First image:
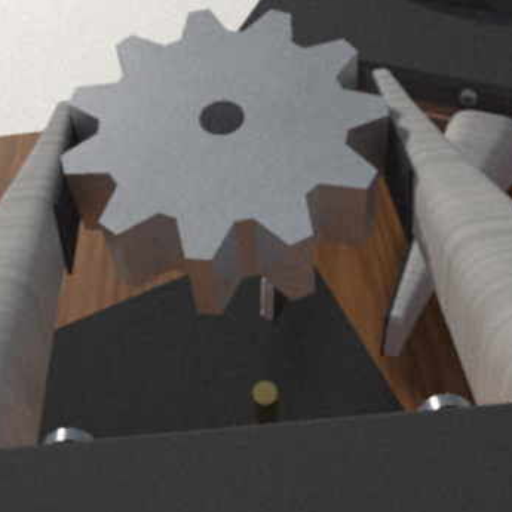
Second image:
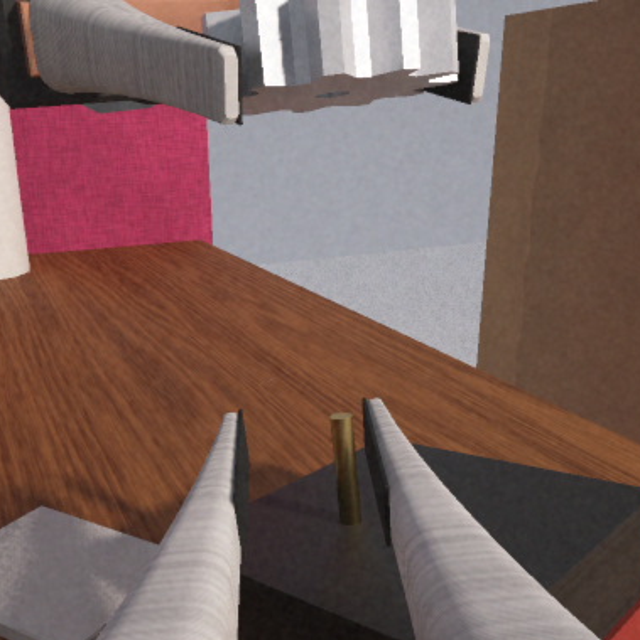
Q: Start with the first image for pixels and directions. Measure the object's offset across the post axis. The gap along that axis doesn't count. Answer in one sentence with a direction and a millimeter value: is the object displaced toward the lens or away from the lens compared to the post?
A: It is displaced 5.1 mm away from the lens.
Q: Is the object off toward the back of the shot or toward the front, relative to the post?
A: Toward the back
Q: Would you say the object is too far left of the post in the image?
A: Yes
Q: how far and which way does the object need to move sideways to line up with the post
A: 2.3 mm right
